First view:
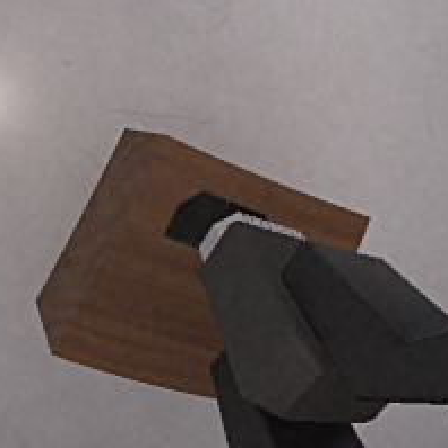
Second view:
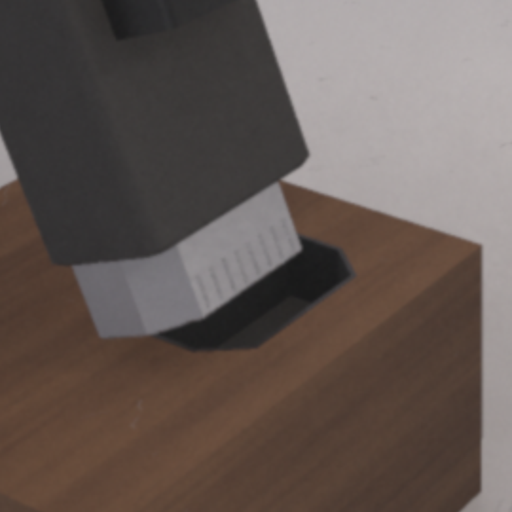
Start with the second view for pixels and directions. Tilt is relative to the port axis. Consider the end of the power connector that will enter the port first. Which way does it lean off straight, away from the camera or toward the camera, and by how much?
Toward the camera, 15°
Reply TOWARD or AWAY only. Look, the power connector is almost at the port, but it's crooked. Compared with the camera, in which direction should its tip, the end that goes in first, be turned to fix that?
AWAY
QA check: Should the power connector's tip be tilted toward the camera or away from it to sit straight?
The tip should be tilted 15° away from the camera.
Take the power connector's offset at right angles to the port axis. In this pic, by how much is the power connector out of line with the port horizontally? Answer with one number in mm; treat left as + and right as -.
+4.4 mm
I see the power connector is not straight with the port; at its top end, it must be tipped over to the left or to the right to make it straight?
It must be tipped to the right.
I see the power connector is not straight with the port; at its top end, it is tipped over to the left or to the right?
It is tipped to the left.
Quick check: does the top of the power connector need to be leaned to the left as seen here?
No.
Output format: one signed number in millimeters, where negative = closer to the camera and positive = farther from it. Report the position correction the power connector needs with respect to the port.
4.6
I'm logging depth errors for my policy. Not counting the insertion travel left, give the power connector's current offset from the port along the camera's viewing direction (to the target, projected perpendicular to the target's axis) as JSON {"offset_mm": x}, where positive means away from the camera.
{"offset_mm": -4.6}
